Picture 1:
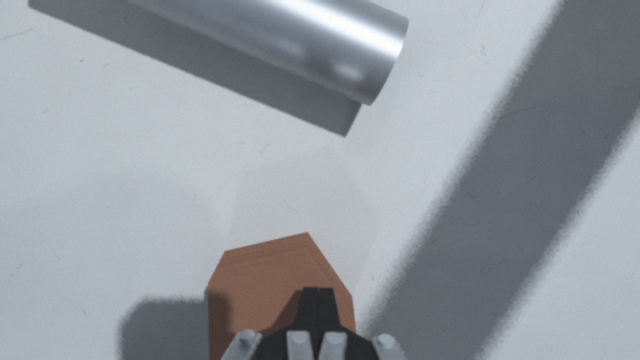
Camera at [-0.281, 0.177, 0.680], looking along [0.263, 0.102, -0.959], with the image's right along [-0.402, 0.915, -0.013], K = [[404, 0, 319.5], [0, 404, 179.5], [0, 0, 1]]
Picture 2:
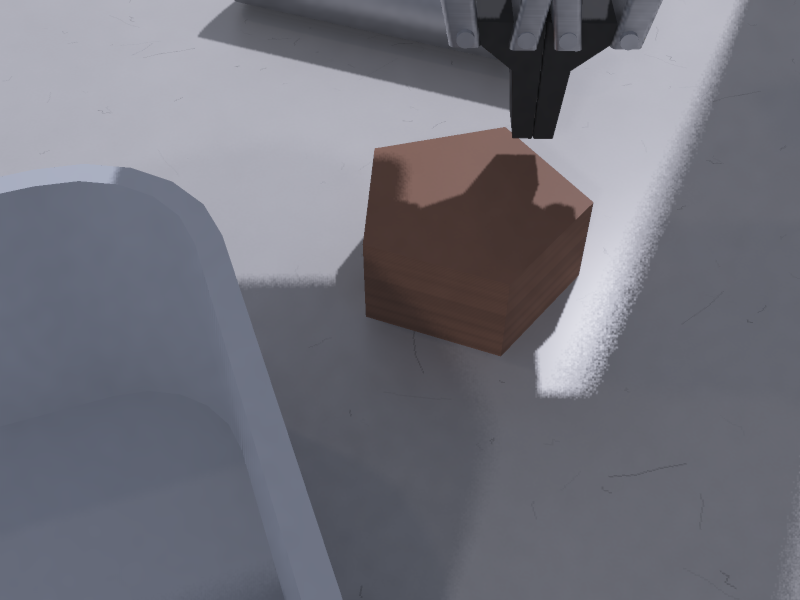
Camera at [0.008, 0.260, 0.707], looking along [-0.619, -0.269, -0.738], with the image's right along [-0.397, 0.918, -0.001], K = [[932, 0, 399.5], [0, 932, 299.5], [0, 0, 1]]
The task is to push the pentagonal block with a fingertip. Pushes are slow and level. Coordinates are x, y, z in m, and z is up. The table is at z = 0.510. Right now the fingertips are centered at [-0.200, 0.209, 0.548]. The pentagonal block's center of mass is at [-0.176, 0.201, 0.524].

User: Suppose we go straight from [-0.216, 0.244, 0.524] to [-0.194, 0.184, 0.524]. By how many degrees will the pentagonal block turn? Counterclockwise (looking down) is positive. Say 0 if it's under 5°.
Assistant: 41
